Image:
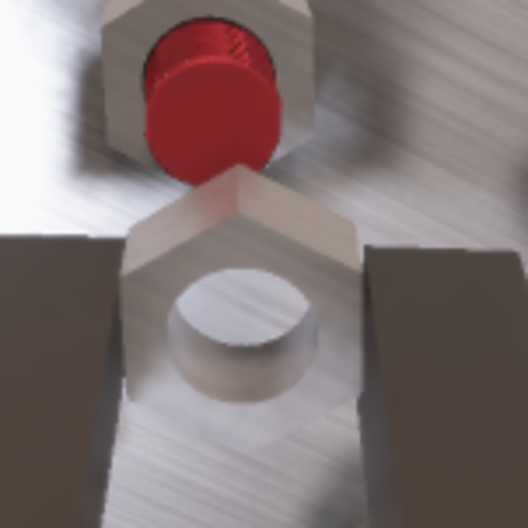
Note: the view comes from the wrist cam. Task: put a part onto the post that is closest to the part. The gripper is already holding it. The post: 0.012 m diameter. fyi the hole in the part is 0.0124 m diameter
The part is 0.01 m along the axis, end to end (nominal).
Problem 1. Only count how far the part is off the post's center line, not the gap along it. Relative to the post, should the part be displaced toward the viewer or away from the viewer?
Toward the viewer
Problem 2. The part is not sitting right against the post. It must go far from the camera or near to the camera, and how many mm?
Near to the camera, by 14.0 mm.
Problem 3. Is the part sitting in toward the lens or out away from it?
out
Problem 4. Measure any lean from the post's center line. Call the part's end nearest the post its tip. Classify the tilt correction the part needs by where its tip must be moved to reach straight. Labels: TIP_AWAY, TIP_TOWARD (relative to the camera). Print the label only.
TIP_AWAY
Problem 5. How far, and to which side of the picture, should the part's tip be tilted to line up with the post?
4° to the left
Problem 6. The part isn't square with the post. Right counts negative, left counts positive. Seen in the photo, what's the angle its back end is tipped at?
4°
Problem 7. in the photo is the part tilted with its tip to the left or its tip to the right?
right
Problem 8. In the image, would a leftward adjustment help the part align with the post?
Yes
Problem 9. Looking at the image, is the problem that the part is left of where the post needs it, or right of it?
It's right of it.
